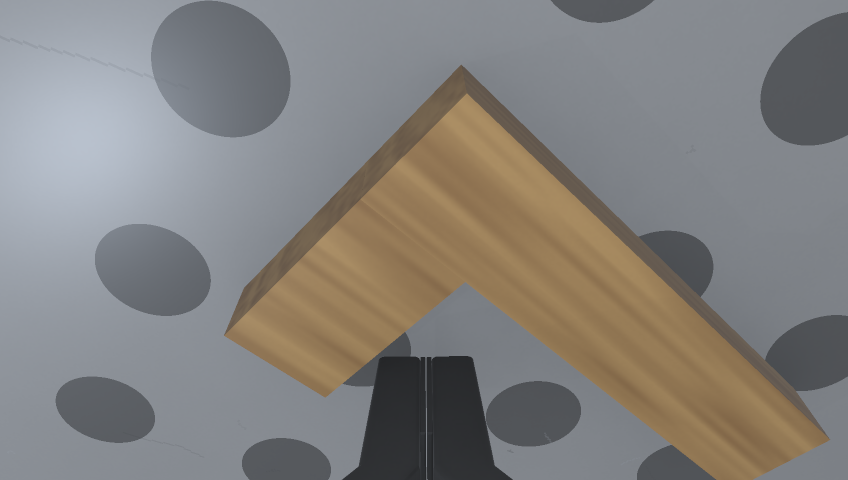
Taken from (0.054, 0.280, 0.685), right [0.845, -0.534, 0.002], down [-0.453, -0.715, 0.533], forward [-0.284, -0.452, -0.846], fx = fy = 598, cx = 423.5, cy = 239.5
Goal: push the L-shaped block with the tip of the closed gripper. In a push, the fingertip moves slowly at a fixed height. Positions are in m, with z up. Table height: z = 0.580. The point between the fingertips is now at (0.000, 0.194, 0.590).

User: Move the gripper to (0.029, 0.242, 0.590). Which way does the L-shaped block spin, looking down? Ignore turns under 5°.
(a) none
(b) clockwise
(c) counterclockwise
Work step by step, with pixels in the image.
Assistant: The push goes from (426, 393) to (417, 167).
In the image, it goes mostly up.
The center of mass is at (547, 304). Projected to the push's height, it's at (549, 311).
The push's line passes left of the center of mass.
Pushing up, left of the center of mass, turns it clockwise.
Answer: b
